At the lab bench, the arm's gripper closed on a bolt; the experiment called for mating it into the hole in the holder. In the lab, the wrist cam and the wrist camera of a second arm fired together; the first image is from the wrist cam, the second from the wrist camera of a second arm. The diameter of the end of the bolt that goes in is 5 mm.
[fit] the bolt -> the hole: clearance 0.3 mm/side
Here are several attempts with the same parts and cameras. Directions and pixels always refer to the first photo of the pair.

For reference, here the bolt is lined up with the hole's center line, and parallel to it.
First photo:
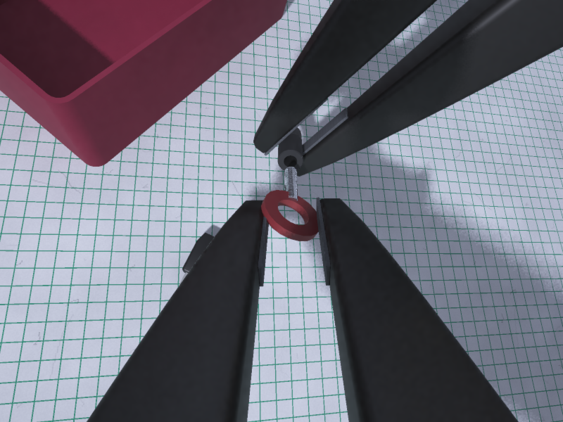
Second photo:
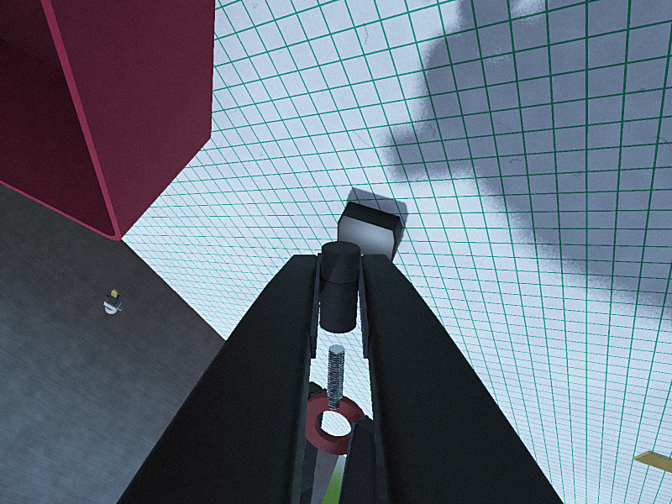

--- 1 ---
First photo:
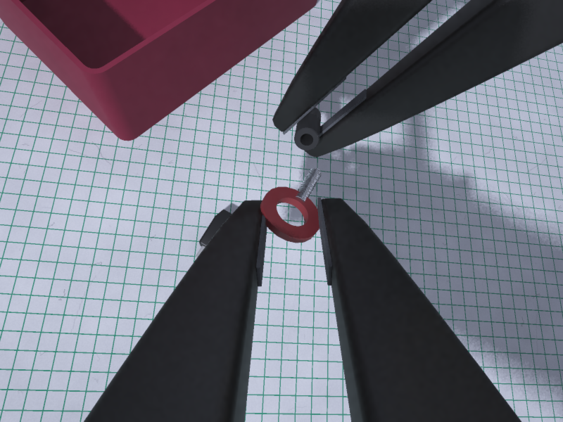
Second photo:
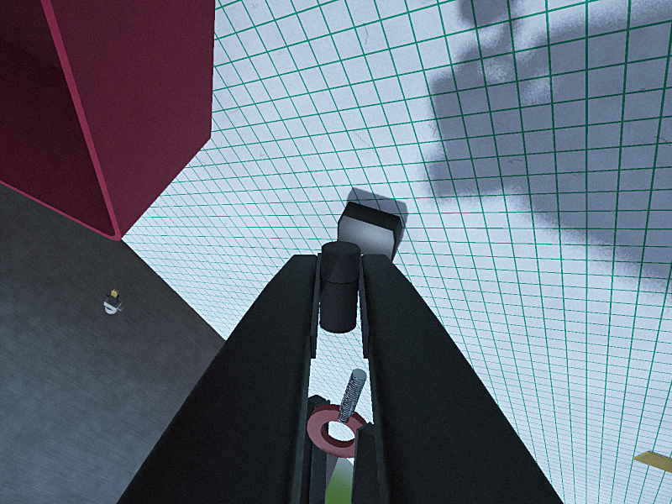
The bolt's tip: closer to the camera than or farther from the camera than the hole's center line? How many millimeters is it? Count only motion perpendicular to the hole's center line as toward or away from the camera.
5.2 mm farther

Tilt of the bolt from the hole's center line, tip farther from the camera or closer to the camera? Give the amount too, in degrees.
1° closer

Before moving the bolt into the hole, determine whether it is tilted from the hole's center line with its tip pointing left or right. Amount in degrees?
16° right
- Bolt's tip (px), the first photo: x=315, y=173
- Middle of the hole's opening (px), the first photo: x=306, y=139
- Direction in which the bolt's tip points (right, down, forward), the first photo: [0.38, -0.59, 0.71]

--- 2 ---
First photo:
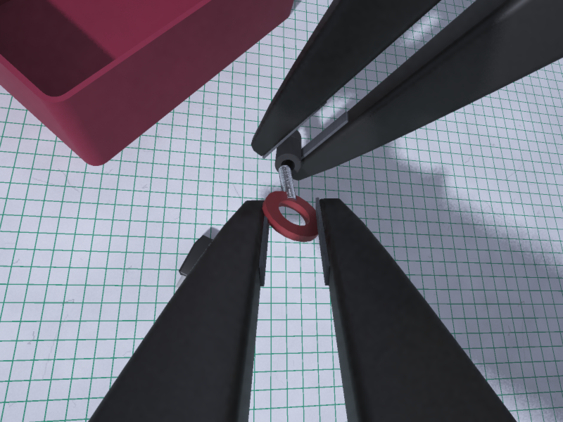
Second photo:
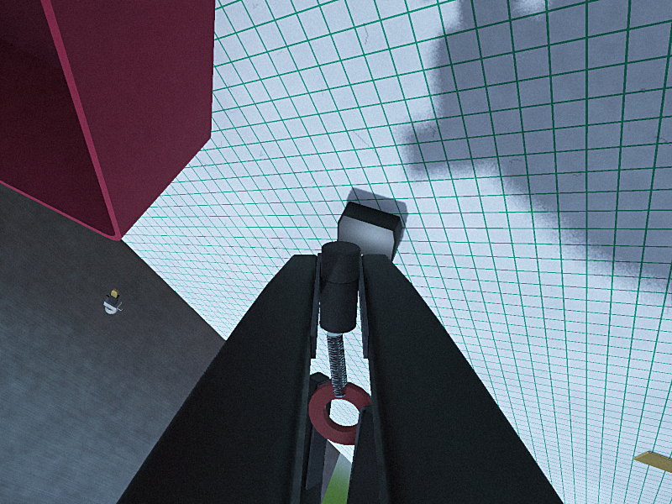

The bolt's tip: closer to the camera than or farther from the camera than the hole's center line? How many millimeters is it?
0.2 mm farther

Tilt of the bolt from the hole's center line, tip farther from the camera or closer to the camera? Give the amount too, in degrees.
2° closer

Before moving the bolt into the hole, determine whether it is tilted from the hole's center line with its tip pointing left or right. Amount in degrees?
8° left
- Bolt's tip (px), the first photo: x=284, y=170
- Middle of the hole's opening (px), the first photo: x=287, y=165
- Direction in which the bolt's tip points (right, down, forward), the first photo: [-0.09, -0.66, 0.75]

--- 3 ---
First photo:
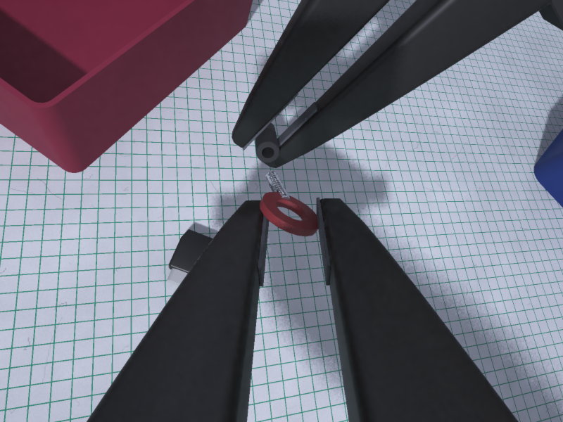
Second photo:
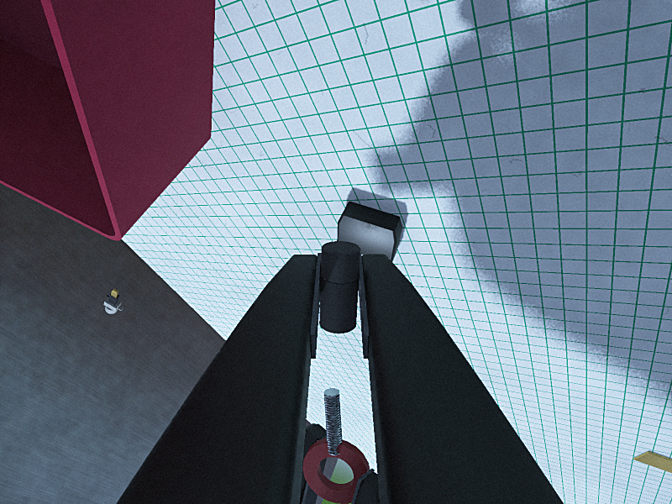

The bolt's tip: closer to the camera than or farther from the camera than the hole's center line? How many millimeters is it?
1.5 mm closer

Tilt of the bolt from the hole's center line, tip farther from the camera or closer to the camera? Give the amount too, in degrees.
1° farther

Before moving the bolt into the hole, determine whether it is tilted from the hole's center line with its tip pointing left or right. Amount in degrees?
9° left
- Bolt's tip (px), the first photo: x=271, y=175
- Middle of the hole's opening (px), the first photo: x=267, y=152
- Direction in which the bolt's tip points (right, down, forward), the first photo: [-0.25, -0.55, 0.80]

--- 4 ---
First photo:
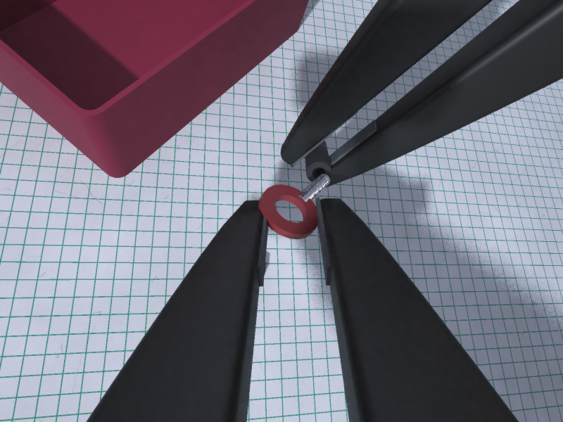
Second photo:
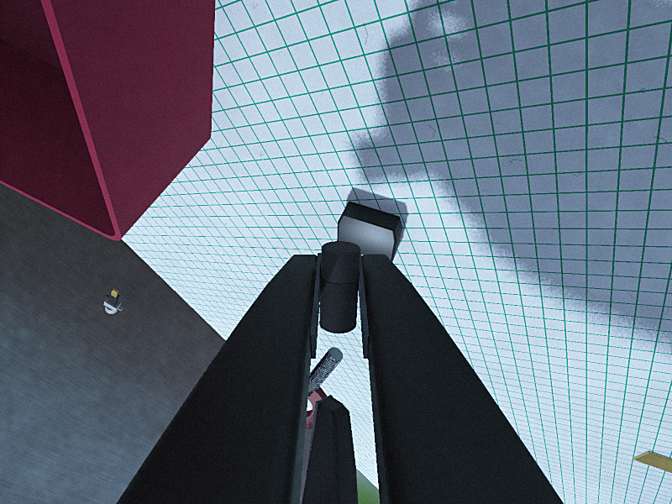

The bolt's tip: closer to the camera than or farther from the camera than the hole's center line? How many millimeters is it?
1.7 mm closer

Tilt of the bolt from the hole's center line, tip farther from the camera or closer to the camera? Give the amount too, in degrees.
11° farther

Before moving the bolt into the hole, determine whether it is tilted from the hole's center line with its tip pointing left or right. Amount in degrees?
30° right
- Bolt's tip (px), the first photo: x=324, y=179
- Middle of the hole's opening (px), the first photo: x=318, y=173
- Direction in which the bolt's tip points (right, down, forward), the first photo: [0.53, -0.46, 0.72]
